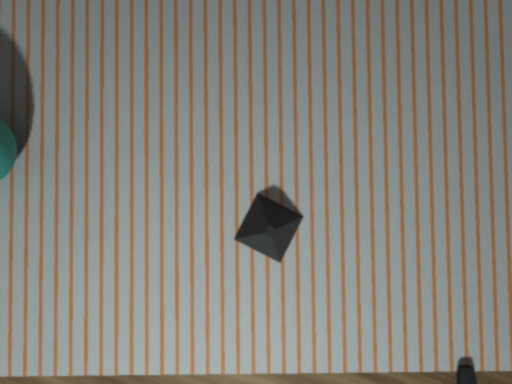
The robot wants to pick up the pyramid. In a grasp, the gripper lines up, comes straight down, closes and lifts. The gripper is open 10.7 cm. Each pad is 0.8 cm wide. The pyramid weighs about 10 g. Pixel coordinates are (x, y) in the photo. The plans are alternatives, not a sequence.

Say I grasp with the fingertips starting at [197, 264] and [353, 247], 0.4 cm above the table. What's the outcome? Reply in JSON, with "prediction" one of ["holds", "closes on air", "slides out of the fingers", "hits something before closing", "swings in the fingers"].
{"prediction": "slides out of the fingers"}

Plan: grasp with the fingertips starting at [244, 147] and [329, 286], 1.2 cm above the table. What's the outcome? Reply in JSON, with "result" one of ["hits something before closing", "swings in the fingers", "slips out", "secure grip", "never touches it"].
{"result": "slips out"}
